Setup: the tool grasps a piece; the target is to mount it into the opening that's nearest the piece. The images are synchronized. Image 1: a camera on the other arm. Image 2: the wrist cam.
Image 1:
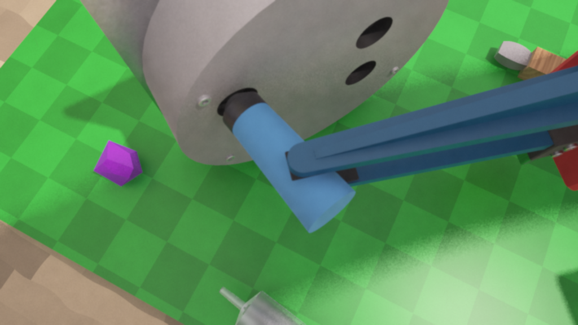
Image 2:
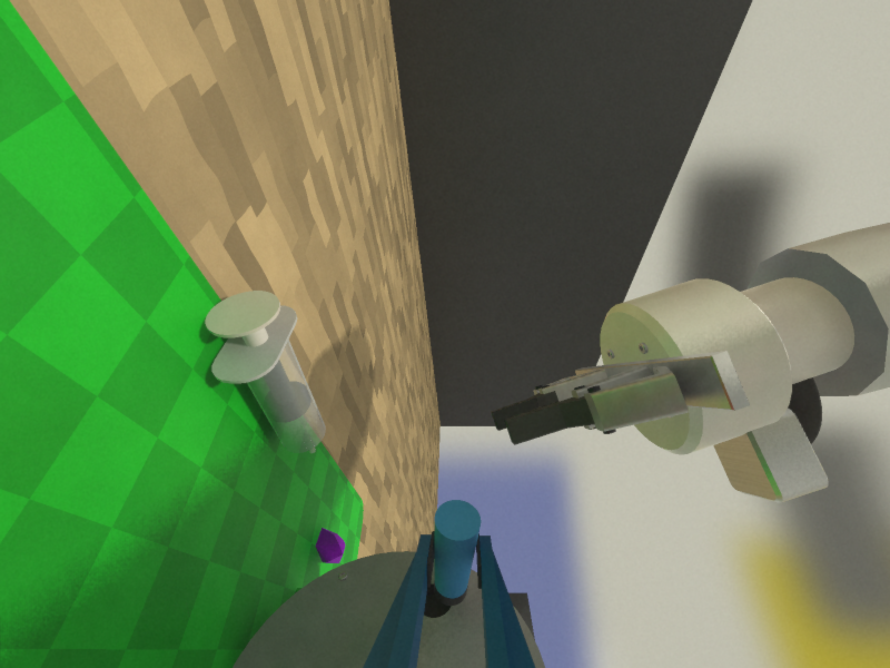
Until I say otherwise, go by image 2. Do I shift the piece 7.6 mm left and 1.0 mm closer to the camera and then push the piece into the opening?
Not yet. Tilt the piece's back end 4 degrees left and 10 degrees farther from the camera, pivoting on its tip. Then make that move, and push it straight in.
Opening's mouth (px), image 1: (237, 102)
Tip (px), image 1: (234, 101)
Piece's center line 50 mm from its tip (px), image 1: (325, 204)
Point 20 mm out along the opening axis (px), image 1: (262, 145)
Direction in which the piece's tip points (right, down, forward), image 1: [-0.63, -0.71, 0.32]
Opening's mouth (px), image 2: (434, 600)
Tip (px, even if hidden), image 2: (449, 592)
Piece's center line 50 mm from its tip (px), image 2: (457, 524)
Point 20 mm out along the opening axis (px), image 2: (433, 568)
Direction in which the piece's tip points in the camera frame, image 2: [-0.06, 0.89, 0.46]
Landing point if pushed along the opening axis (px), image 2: (450, 597)
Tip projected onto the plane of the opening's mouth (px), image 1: (231, 95)
